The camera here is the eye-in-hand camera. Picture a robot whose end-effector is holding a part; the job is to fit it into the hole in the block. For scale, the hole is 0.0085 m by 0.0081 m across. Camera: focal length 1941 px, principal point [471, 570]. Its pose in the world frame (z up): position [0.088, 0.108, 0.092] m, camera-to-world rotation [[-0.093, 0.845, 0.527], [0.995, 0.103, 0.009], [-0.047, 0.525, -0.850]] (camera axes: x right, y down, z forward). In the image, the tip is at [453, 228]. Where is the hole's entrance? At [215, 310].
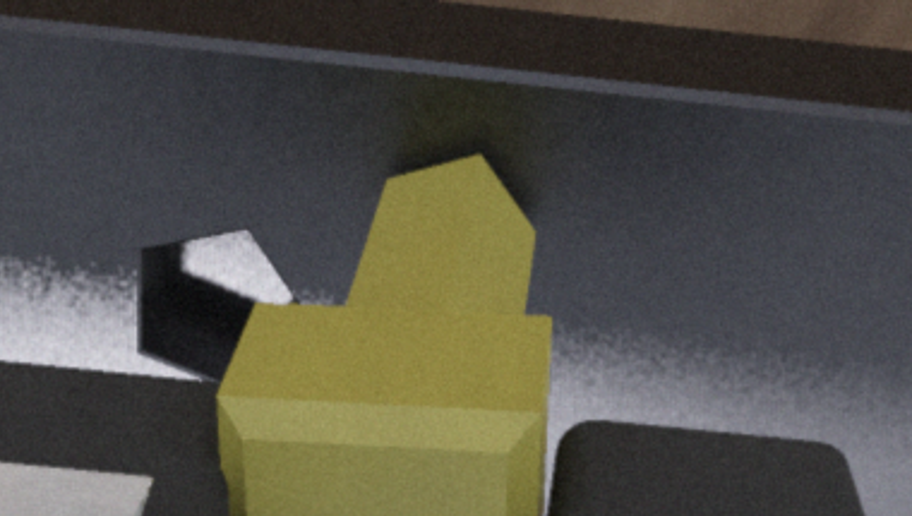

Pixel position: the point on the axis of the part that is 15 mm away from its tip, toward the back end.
[419, 373]
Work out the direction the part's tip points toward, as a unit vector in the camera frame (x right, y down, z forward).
[0.08, -0.53, 0.84]
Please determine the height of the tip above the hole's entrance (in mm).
1.3
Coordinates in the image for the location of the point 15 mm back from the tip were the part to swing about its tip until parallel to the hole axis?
[433, 370]
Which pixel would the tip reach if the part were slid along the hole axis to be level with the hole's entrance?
[455, 218]
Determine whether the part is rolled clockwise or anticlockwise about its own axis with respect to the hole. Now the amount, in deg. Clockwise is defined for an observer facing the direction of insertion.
4° anticlockwise
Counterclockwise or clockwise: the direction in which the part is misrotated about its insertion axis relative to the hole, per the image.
counterclockwise
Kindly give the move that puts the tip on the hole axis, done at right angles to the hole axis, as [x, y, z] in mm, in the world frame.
[6.0, -11.1, 0.0]
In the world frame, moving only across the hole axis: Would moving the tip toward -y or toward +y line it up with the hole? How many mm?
11.1 mm -y
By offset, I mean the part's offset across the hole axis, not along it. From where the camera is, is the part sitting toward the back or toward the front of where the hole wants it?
front
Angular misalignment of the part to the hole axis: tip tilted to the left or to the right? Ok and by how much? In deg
2° right
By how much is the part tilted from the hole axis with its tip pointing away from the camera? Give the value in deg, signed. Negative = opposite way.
-1
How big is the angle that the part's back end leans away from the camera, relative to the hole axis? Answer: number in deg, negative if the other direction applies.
1
